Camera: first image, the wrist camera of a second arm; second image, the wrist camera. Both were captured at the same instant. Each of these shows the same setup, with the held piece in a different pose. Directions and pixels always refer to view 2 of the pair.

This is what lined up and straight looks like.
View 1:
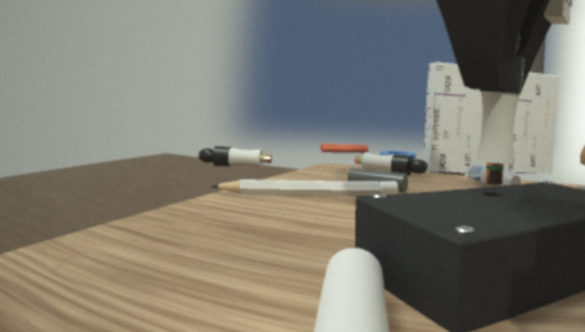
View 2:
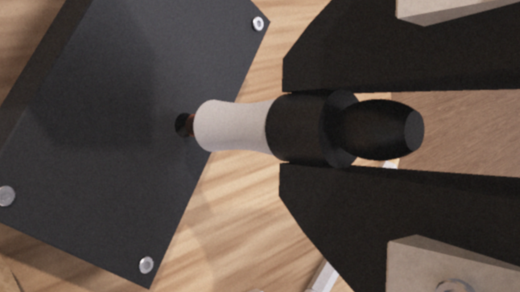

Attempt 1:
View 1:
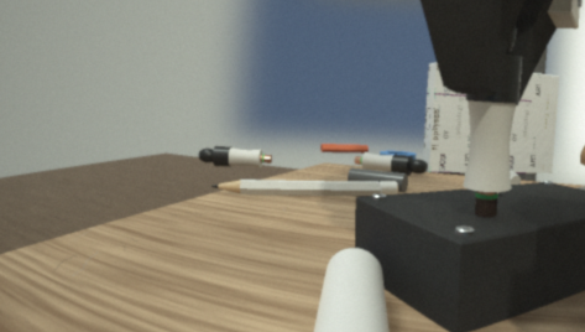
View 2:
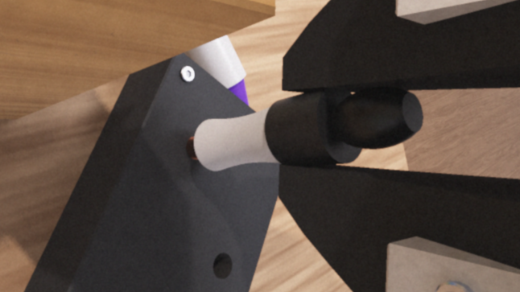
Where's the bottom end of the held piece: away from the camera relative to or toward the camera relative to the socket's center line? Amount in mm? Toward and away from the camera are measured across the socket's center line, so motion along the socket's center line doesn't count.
toward, 12.9 mm
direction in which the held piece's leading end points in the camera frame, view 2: [-0.55, 0.13, 0.82]

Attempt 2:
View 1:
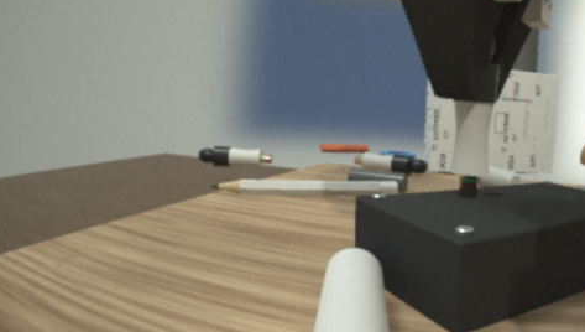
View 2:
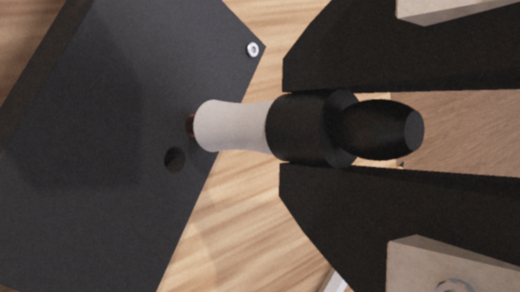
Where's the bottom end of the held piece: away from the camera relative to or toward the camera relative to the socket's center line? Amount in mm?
away, 5.4 mm
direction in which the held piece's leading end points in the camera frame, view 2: [-0.56, -0.03, 0.83]
